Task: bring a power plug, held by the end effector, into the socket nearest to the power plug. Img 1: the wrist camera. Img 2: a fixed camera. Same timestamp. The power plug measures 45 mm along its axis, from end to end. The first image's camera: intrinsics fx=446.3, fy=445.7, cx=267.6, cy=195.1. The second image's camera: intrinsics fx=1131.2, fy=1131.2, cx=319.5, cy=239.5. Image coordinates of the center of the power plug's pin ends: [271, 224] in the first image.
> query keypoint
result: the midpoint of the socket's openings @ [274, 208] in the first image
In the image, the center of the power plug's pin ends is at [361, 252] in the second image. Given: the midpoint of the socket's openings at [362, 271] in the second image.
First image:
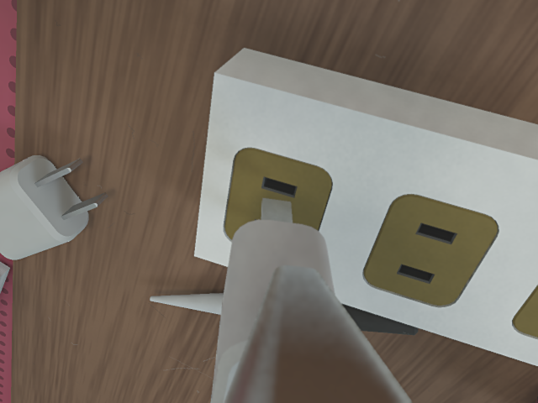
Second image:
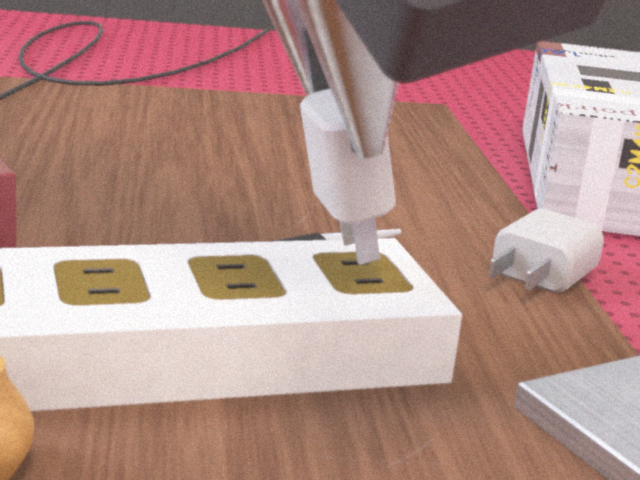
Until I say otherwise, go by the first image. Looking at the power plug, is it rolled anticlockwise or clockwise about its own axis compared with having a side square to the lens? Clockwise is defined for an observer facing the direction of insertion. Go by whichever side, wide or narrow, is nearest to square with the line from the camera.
Clockwise

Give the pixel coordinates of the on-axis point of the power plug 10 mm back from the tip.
[271, 253]

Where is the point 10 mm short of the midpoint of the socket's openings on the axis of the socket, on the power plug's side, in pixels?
[263, 233]

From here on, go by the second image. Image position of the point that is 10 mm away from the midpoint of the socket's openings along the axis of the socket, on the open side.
[365, 239]

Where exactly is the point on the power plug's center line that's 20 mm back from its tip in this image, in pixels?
[352, 188]

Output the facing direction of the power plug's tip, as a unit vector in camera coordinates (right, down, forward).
[0.14, 0.88, 0.46]

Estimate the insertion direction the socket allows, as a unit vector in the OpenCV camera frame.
[-0.09, 0.92, 0.38]

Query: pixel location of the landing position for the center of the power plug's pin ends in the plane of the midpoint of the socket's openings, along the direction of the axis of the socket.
[359, 271]

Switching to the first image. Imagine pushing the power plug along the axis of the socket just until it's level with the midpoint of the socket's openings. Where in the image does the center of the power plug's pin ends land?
[277, 209]
